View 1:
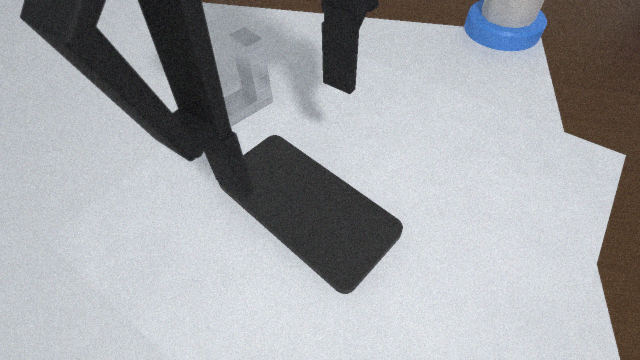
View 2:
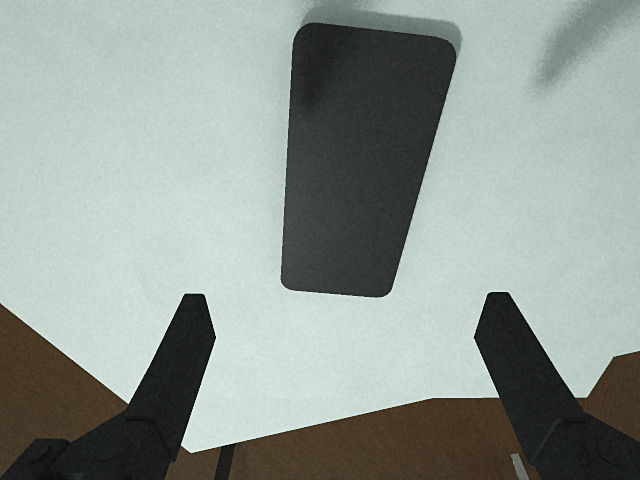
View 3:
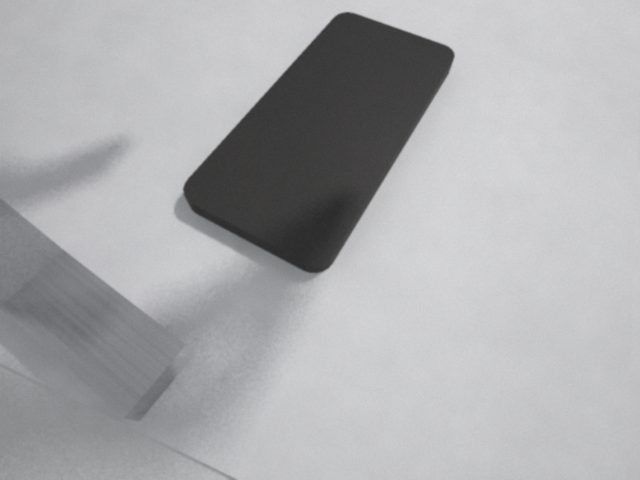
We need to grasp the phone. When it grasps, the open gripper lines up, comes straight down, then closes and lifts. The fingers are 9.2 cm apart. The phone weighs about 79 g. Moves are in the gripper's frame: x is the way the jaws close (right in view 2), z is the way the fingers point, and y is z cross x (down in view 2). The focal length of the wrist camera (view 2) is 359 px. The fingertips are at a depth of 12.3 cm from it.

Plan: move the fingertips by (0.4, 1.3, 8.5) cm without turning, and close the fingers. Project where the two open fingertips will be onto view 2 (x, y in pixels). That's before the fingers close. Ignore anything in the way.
(262, 221) and (427, 220)

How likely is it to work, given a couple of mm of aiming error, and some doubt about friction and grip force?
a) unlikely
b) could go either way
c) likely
a
